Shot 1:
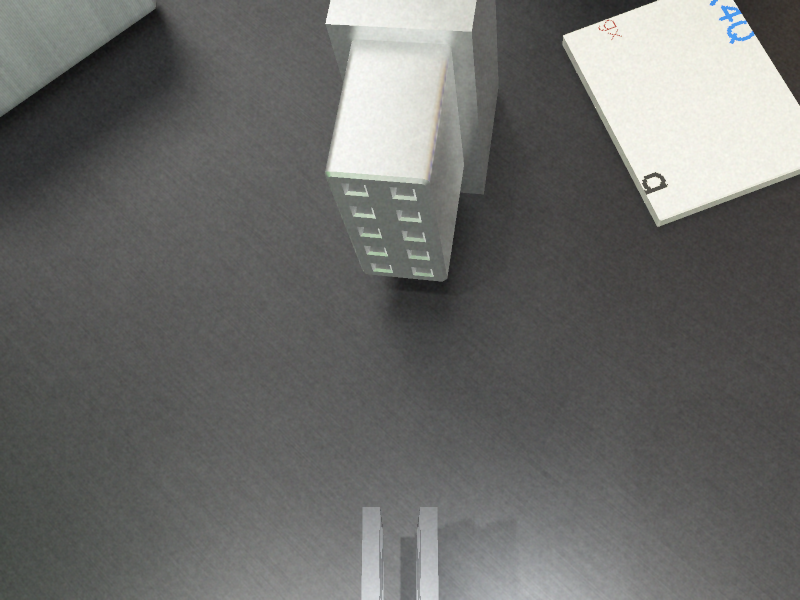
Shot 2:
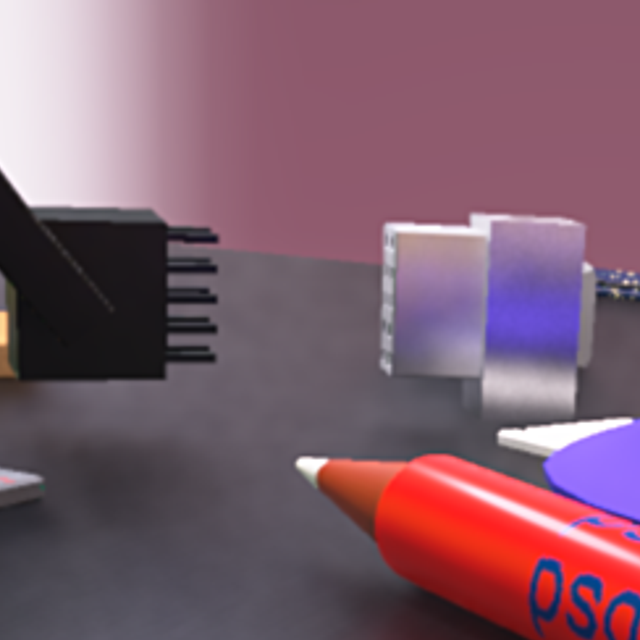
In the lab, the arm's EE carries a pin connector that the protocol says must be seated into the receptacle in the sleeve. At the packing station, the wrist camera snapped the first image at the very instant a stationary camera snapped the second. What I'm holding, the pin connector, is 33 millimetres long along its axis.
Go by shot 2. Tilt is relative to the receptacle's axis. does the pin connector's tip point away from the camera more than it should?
yes
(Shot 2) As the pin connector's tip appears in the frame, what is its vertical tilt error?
Tip tilted up
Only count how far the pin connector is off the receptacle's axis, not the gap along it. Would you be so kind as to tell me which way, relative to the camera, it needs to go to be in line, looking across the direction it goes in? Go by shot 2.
Away from the camera
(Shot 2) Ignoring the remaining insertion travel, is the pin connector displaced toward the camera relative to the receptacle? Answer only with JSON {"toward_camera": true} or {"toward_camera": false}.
{"toward_camera": true}
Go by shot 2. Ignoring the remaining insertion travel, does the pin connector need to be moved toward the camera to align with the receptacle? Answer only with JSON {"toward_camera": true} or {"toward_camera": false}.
{"toward_camera": false}
